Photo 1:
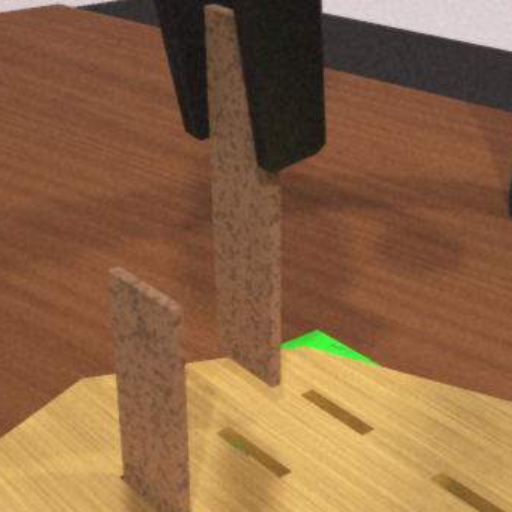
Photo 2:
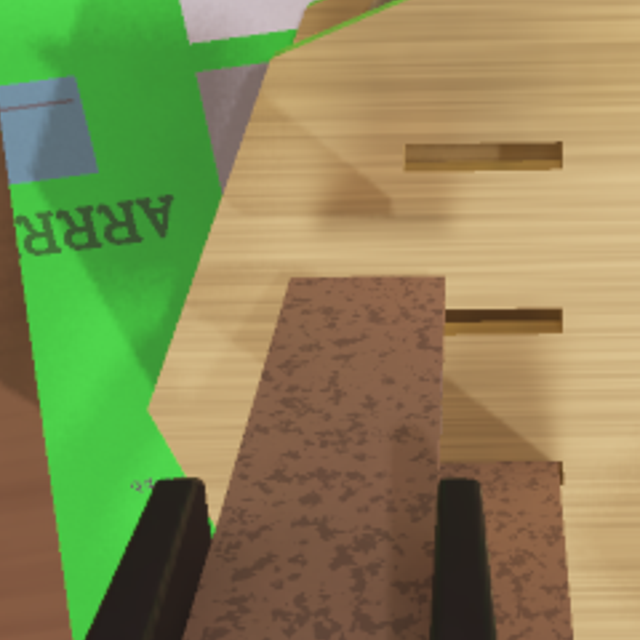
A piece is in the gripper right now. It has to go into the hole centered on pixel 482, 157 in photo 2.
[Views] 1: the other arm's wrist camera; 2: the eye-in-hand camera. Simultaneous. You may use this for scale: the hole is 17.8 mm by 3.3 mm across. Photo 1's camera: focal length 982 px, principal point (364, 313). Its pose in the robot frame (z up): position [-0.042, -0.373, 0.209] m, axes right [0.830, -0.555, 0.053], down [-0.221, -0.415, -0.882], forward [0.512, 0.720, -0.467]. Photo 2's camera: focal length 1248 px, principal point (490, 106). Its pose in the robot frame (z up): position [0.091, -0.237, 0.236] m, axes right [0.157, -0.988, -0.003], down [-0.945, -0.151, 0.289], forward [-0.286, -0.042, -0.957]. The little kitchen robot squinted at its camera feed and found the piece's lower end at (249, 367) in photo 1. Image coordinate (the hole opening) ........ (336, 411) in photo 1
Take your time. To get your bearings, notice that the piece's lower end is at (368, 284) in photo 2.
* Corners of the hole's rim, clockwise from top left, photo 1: (299, 395), (312, 389), (375, 429), (362, 435)
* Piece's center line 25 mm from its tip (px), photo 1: (246, 248)
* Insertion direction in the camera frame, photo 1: [-0.05, 0.88, 0.47]
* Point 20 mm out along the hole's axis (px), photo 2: (480, 225)
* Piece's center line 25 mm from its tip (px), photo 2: (347, 414)
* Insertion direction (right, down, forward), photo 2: [0.00, -0.29, 0.96]
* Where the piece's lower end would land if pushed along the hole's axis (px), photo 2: (375, 253)
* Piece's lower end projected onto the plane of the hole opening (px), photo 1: (249, 404)
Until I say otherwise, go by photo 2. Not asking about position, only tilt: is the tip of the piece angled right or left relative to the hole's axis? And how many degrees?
1° left
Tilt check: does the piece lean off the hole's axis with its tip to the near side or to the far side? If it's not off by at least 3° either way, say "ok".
ok
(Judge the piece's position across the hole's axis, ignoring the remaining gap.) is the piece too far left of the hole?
yes
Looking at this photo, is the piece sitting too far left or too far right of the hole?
It's sitting too far left.
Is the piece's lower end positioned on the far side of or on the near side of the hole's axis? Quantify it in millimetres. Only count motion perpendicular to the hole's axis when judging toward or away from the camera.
13 mm to the far side
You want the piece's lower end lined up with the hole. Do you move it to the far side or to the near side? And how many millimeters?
13 mm to the near side
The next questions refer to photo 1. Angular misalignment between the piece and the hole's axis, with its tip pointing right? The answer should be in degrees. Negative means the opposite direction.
+1
